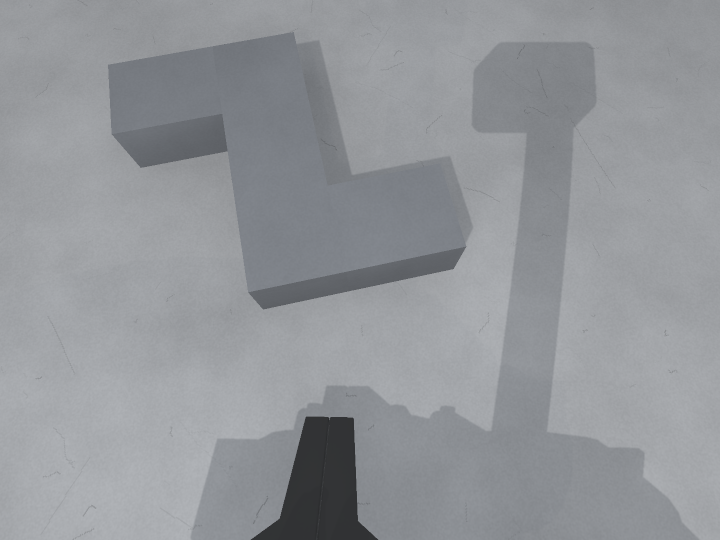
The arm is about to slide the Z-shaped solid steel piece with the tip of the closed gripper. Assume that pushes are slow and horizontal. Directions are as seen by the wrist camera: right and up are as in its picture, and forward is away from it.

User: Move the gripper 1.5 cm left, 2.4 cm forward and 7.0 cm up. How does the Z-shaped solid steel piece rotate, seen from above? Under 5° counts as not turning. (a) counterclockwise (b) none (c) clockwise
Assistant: b

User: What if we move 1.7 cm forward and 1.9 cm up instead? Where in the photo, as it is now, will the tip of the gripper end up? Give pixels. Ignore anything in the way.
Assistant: [334, 351]

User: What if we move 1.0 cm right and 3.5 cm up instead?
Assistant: [364, 308]
